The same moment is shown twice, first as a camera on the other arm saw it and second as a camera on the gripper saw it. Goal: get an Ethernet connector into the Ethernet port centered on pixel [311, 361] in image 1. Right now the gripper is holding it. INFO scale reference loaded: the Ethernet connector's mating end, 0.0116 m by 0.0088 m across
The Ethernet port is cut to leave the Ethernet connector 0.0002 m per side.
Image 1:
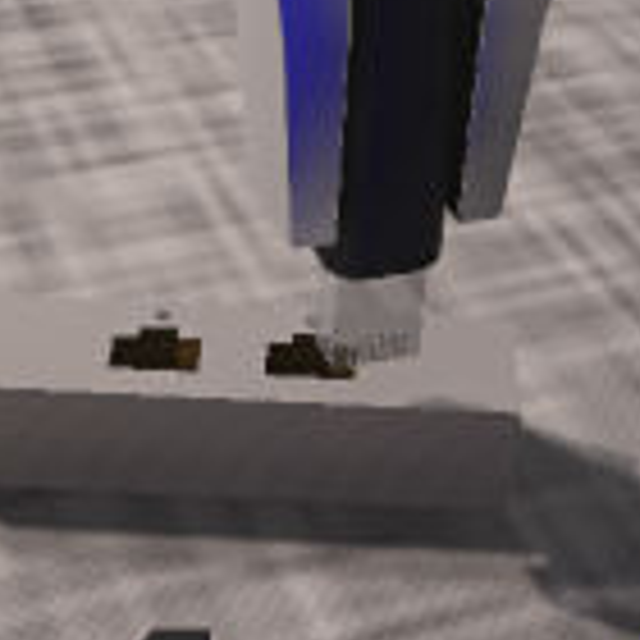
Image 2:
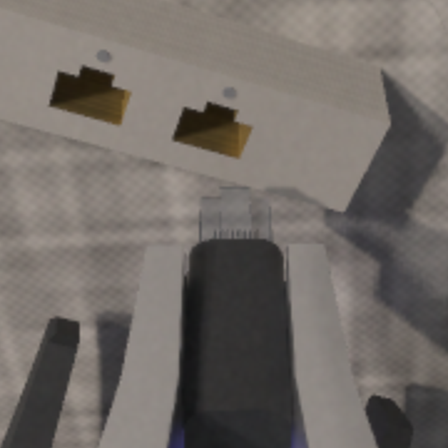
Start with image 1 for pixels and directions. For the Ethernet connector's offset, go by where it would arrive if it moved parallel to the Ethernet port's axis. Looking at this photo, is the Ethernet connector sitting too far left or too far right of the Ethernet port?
It's sitting too far right.

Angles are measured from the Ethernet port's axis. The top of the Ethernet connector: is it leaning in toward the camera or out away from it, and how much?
Out away from the camera, 3 degrees

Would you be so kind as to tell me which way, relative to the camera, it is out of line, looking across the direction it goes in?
Toward the camera

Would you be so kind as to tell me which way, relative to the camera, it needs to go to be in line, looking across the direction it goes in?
Away from the camera

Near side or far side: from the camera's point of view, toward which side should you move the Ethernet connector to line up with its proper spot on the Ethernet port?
Far side

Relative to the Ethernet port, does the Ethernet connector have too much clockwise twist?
No.

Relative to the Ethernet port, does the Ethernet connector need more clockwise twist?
Yes.

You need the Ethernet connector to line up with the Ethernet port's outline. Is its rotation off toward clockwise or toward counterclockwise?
It's off toward counterclockwise.
